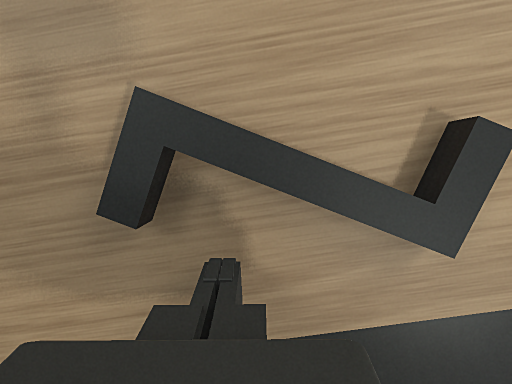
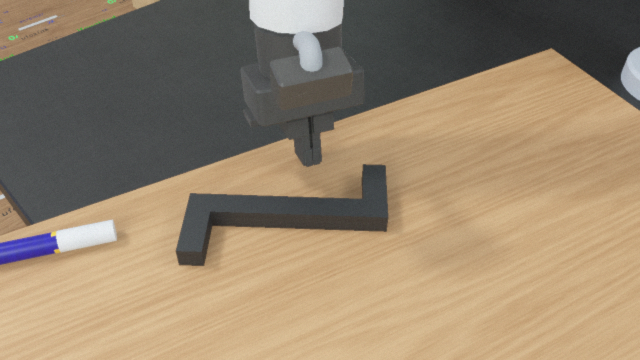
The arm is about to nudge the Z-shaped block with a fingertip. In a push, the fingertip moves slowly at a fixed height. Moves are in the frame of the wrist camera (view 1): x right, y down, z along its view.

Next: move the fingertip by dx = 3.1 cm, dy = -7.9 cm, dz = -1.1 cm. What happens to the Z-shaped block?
It slides, and turns clockwise by about 30° (seen from above).
